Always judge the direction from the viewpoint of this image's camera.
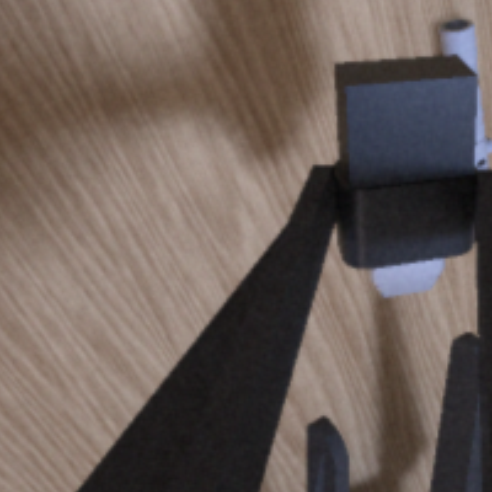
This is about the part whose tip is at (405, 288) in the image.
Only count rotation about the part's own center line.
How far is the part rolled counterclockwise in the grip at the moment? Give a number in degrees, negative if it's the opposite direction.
18
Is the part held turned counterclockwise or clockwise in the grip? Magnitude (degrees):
18 degrees counterclockwise
